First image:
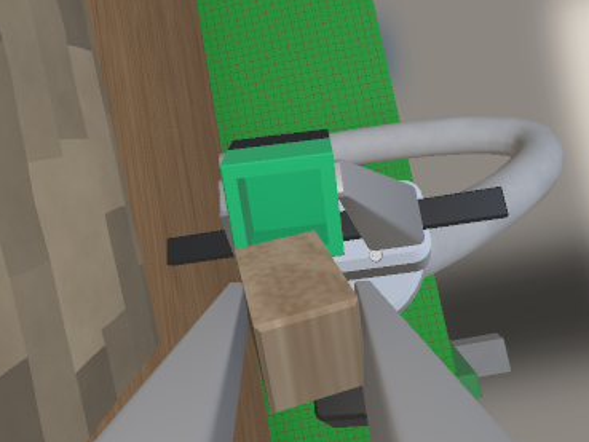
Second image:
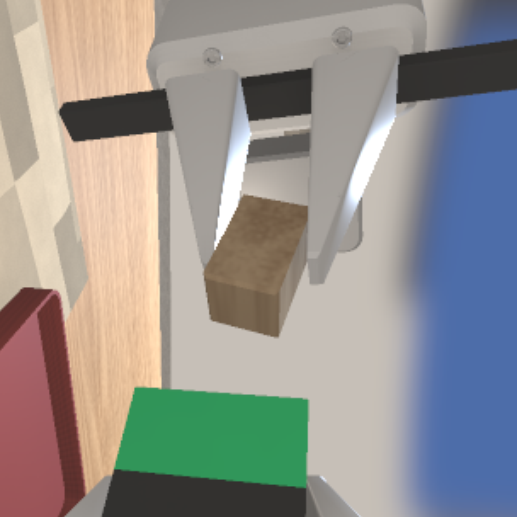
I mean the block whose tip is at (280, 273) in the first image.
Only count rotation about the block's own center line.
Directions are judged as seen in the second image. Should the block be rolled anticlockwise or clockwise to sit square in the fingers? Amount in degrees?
8° anticlockwise

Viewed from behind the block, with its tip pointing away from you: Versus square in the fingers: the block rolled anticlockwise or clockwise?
Anticlockwise
